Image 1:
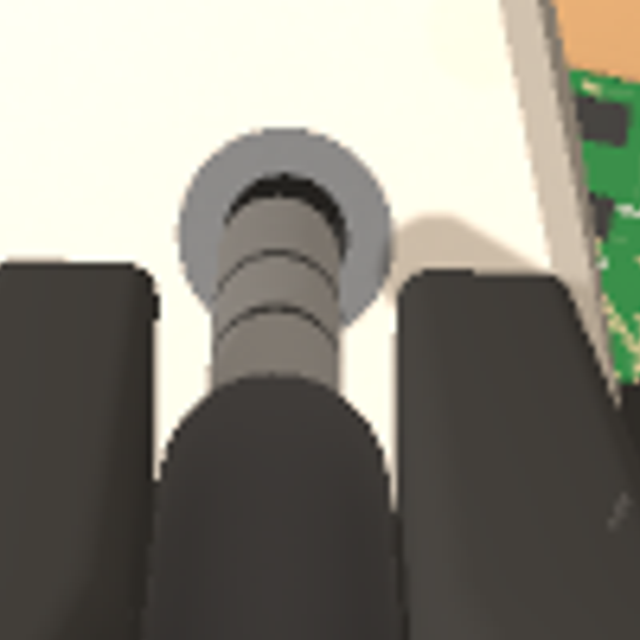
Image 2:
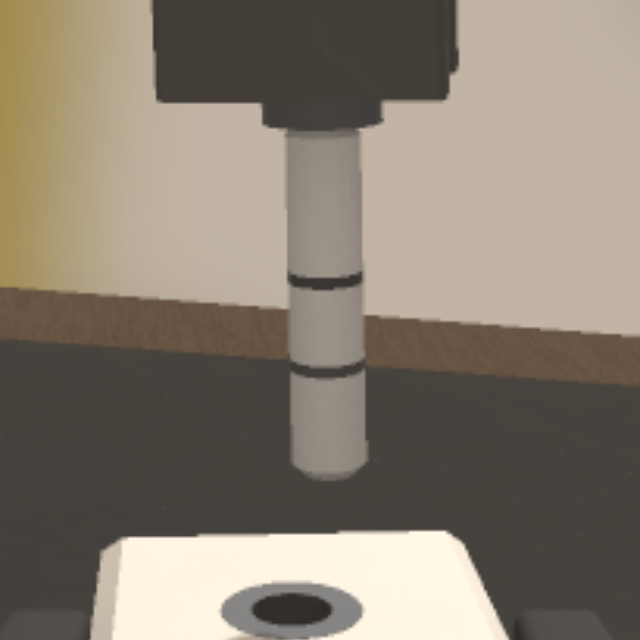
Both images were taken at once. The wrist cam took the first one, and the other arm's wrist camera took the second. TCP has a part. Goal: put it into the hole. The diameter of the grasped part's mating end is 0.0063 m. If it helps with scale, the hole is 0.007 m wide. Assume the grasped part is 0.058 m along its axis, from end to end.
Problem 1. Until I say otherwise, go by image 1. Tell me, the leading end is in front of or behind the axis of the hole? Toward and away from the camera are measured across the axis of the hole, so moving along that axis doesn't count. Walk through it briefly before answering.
Image 1: leading end at [277, 251], hole at [285, 236]
Image 2: leading end at [329, 470], hole at [292, 609]
Let g be the gap along the axis, d the offset away from image 1's camera, and s the offset to the right in image 1
s ≈ -0.3 mm
In image 1 it looks 0.8 mm out along the axis: 0.31 g + 0.95 d = 0.8
In image 2 it looks 11.2 mm out along the axis: 0.92 g + 0.1 d - 0.37 s = 11.2
Solving: g = 12.4 mm, d = -3.2 mm
Final answer: In front
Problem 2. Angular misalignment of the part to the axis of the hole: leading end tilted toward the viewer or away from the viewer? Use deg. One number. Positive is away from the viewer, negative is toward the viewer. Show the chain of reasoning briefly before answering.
If it were straight, the part would be seen about 18° from end-on
It's seen about 19° from end-on
Its tail end leans 19 - 18 = 1° away from the viewer, so its leading end points toward the viewer
Final answer: -1
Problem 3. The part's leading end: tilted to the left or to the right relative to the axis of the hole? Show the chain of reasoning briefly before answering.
Leading end at [277, 251]
30 mm back along its center line: [274, 489]
If it were straight, that would be at [245, 474]
The difference has a component of 30.4 px to the right
At about 23.0 px/mm, that's 30.4 / 23.0 = 1.3 mm
Its tail end leans asin(1.3 / 30) = 2° that way, so its leading end points to the left
Final answer: Left
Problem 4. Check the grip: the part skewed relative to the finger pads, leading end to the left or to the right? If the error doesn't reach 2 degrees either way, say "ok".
ok
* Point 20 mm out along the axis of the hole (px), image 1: [267, 364]
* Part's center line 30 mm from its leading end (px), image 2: [322, 121]
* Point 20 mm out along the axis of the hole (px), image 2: [292, 380]
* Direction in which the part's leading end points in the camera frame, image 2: [0.02, 1.00, 0.09]
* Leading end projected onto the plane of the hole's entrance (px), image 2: [328, 612]
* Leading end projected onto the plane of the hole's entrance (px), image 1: [288, 179]
